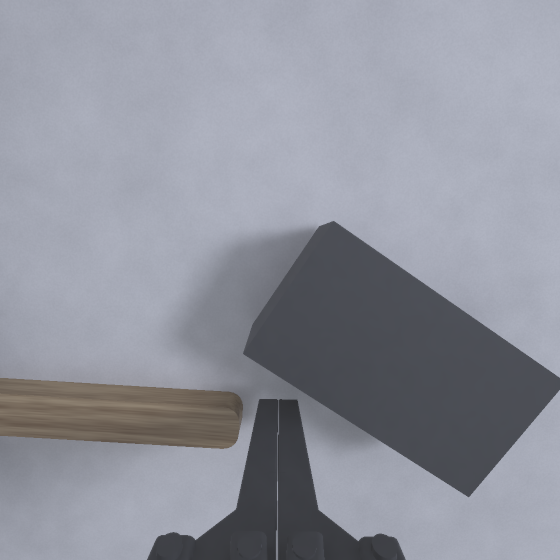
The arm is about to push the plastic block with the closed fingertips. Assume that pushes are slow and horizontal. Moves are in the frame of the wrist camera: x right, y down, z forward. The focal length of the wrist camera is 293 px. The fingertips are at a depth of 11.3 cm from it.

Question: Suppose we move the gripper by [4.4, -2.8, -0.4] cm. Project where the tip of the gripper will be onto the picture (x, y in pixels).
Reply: [396, 346]

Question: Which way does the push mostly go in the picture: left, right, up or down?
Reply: right

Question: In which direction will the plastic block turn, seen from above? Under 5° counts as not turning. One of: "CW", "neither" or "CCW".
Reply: neither
